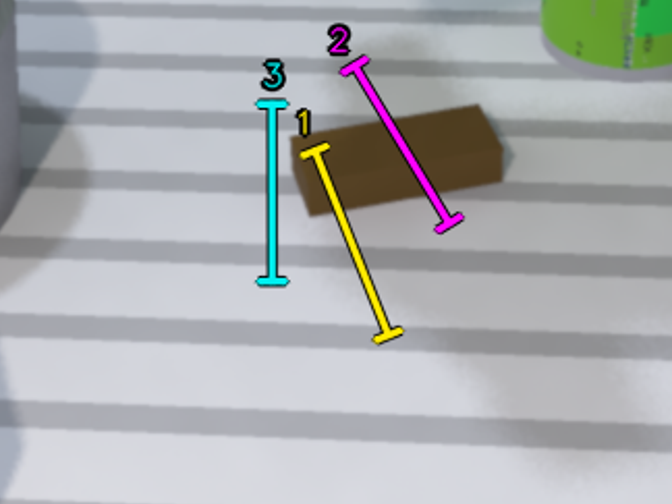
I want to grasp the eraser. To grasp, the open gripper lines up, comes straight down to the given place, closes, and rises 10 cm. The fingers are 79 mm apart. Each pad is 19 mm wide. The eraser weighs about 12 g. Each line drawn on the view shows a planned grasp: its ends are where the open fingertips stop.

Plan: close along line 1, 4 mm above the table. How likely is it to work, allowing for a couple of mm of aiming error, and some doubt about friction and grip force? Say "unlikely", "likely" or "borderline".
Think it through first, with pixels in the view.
Open fingertips: [314, 150] and [388, 335]
Way in: clear.
The fingers overlap it by 8 mm from their tips.
Width at the pads: 26 mm
Once gripped, the pads press on it about 5° from head-on.
Weight: about 12 g
Center of mass: [396, 159], 21 mm horizontally from the middle of where it's gripped
The pads can hold that.
Answer: likely
